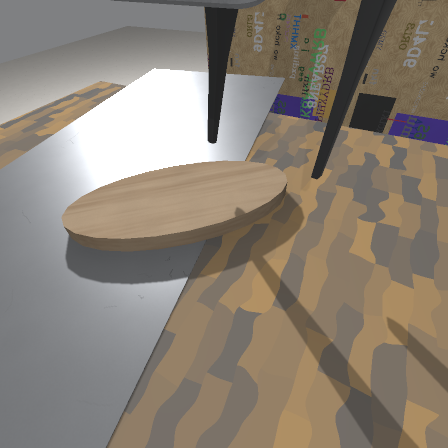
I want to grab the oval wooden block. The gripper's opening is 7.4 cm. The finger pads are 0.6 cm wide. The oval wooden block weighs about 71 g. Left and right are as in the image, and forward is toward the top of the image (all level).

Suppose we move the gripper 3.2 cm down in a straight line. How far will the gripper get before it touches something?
About 2.5 cm
